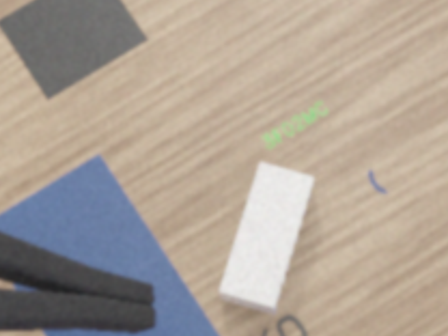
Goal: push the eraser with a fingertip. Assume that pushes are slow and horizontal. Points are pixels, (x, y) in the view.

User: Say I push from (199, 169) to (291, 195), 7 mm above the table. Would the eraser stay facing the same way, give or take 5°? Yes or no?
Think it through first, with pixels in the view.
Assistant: In the view, it goes mostly right.
The center of mass is at (267, 238).
The push's line passes above the center of mass.
Pushing right, above the center of mass, turns it clockwise.
Answer: No
